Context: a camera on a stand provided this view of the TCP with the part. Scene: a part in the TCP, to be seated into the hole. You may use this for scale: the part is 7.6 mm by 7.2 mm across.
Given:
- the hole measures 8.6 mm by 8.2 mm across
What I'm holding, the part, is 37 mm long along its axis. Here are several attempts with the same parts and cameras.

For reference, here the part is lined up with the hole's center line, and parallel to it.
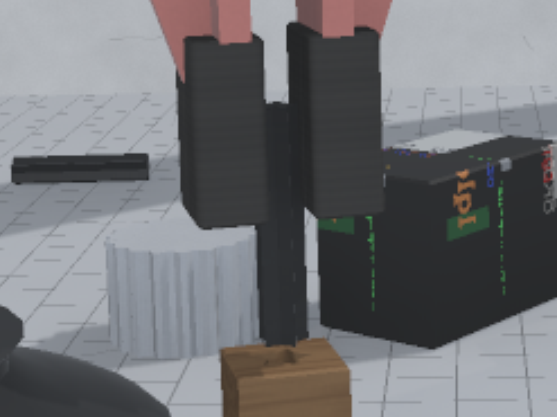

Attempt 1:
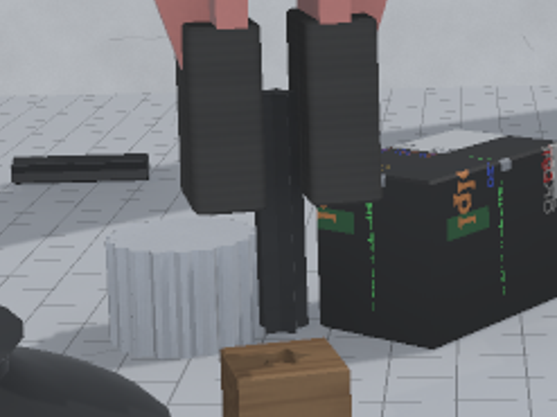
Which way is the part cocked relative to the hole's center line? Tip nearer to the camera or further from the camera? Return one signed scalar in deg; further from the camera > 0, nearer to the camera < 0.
0
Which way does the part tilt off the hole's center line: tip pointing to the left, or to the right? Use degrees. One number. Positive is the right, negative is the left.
0
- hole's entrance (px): (283, 357)
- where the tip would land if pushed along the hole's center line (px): (284, 357)
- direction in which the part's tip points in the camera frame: [0.03, 0.99, 0.14]

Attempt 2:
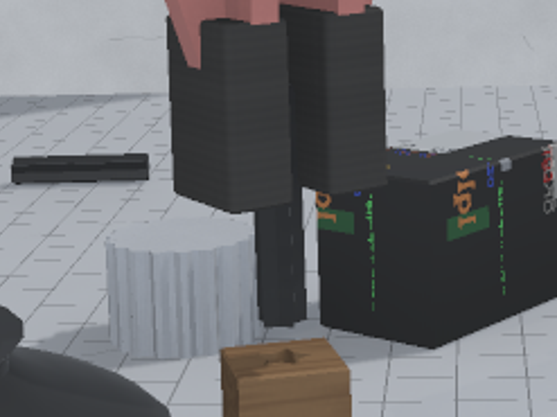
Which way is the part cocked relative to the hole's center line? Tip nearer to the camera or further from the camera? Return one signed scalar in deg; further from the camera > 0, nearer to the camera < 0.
0
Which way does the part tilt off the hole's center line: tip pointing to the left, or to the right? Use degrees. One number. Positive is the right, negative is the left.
0
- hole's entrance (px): (283, 357)
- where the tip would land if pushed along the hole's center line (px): (283, 356)
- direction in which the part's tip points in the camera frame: [0.03, 0.99, 0.14]

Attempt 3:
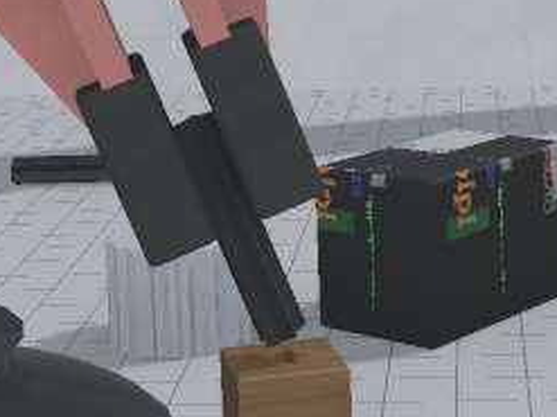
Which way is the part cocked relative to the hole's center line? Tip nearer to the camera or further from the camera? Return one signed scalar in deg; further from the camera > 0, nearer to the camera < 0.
4
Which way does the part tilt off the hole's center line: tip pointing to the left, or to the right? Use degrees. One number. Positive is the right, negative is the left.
20
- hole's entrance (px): (283, 357)
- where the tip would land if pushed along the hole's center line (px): (284, 357)
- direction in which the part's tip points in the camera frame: [0.36, 0.91, 0.21]

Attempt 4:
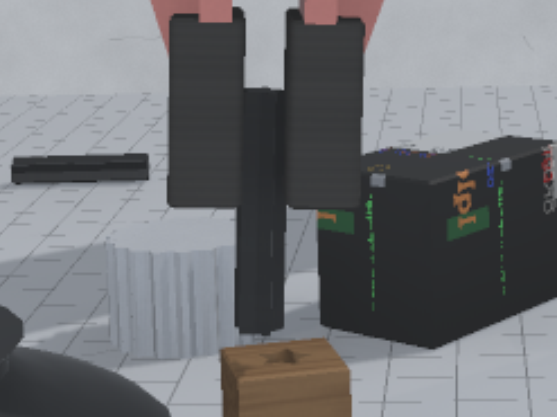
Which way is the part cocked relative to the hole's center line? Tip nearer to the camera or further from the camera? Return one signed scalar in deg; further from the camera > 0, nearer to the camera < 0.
-1
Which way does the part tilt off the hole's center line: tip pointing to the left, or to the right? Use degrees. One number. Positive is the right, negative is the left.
-3
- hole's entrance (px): (283, 357)
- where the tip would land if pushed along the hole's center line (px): (258, 364)
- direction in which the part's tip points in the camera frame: [-0.03, 0.99, 0.12]

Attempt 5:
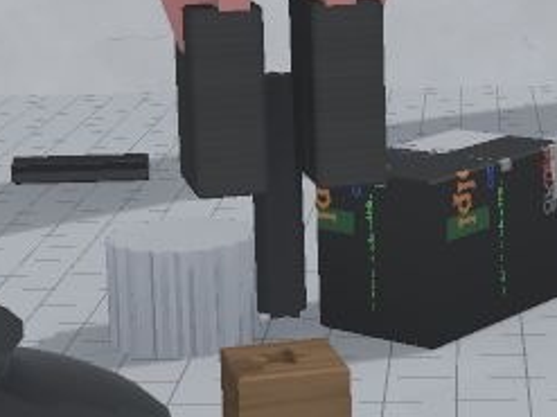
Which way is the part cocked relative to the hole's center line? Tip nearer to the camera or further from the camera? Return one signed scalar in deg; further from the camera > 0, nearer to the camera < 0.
0
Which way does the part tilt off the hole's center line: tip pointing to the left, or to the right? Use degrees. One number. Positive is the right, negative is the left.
0
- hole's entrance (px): (283, 357)
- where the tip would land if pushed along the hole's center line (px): (284, 359)
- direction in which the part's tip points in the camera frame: [0.03, 0.99, 0.14]

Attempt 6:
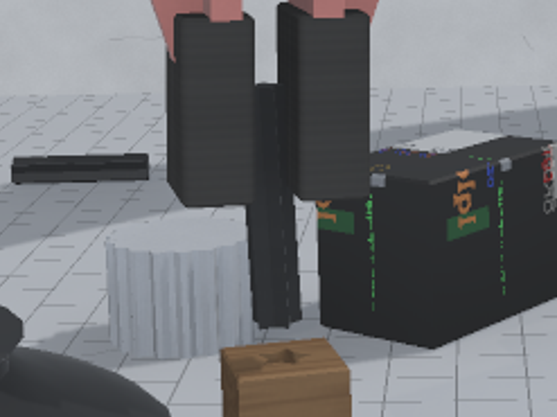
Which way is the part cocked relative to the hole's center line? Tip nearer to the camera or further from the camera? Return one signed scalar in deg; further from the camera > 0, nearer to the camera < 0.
0
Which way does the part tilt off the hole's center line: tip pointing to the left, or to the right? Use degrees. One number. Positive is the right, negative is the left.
2
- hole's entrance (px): (283, 357)
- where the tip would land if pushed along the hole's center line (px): (277, 360)
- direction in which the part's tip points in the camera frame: [0.06, 0.99, 0.14]

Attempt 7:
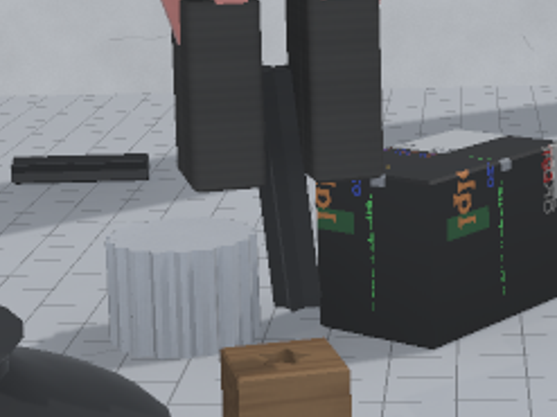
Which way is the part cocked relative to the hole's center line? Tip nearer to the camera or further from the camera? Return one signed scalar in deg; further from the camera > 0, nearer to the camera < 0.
1
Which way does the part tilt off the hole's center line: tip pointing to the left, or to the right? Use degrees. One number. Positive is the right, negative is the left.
5
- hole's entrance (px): (283, 357)
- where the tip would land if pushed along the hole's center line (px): (302, 358)
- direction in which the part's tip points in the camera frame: [0.12, 0.98, 0.16]
